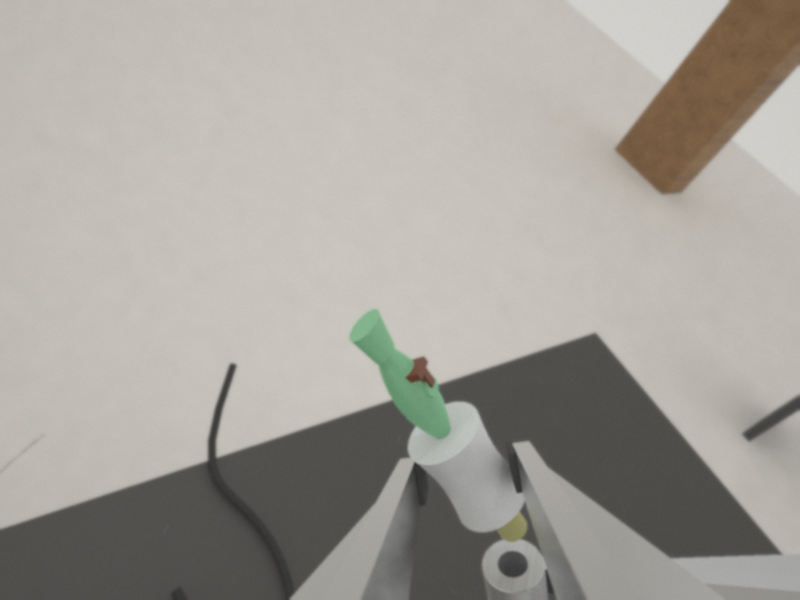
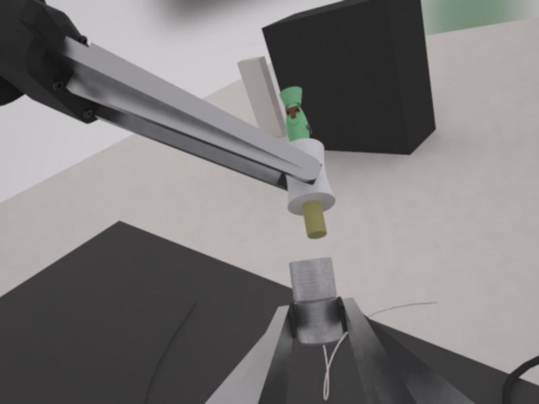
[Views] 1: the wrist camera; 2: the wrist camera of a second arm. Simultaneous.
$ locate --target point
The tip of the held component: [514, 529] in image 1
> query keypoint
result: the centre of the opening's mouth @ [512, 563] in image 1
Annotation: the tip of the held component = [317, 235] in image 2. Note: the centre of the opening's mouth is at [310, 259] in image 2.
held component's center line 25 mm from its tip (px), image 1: [477, 478]
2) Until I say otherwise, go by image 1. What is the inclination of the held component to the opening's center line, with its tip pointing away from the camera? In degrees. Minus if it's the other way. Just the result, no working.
-1
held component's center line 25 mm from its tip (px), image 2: [308, 187]
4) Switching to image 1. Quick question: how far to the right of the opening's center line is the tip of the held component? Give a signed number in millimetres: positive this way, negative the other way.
2
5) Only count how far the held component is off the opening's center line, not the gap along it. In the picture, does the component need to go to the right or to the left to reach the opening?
It needs to go to the left.
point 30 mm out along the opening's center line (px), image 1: [503, 498]
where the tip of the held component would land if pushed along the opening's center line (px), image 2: [320, 258]
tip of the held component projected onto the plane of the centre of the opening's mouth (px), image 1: [517, 551]
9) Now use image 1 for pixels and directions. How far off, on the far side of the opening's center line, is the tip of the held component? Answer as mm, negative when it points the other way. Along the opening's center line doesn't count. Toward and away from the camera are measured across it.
4
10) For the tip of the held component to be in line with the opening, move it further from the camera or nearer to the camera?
nearer
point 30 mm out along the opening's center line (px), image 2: [301, 194]
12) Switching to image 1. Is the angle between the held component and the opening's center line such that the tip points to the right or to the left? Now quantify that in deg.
20 degrees right
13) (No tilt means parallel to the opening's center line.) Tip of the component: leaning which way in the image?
Right
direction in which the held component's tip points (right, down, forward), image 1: [0.52, 0.75, 0.41]
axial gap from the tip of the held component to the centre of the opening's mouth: 10 mm
